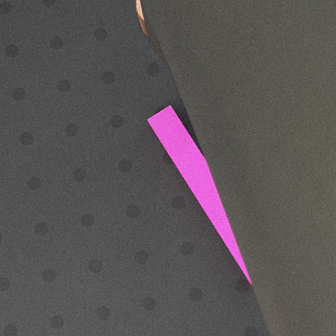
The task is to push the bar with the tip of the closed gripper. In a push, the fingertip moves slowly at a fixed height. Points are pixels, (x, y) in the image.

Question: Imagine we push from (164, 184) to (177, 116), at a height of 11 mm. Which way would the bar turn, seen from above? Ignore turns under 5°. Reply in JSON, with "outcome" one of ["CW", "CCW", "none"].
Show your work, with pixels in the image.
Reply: In the image, it goes mostly up.
The center of mass is at (213, 198).
The push's line passes left of the center of mass.
Pushing up, left of the center of mass, turns it clockwise.
Answer: {"outcome": "CW"}
